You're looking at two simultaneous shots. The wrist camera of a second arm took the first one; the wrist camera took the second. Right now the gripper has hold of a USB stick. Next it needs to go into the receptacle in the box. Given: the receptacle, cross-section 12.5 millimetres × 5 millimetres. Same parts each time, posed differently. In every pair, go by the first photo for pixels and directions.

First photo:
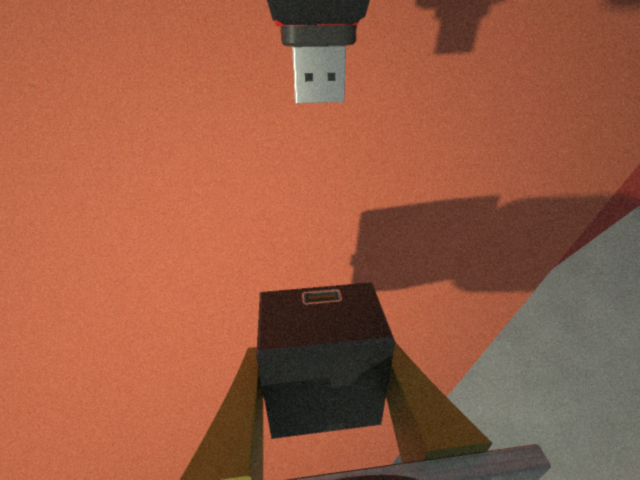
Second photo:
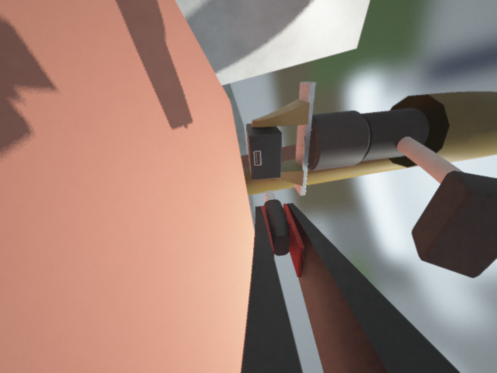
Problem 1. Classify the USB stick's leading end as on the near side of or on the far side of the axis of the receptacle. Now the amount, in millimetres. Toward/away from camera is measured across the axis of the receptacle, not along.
0.0 mm
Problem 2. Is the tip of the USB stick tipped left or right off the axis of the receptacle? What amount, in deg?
0°
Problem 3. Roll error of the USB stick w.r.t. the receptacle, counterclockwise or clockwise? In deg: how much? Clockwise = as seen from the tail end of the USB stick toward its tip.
0°
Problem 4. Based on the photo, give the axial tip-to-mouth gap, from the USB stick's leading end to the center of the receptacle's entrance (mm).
64.9 mm

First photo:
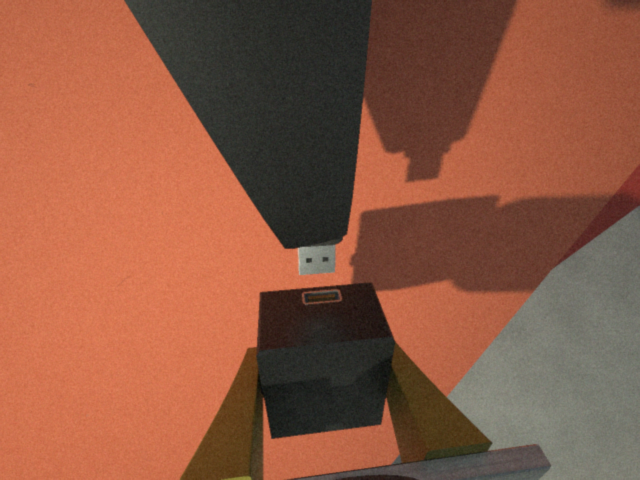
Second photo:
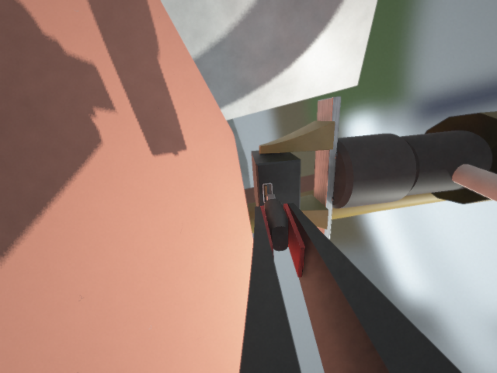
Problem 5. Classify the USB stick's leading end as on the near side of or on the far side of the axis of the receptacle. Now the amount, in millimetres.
near side, 0.2 mm
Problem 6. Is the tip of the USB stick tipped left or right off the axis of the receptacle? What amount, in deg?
0°
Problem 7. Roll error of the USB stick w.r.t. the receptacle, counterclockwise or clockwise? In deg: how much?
0°
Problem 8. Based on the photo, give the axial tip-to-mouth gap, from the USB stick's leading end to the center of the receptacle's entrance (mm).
12.0 mm
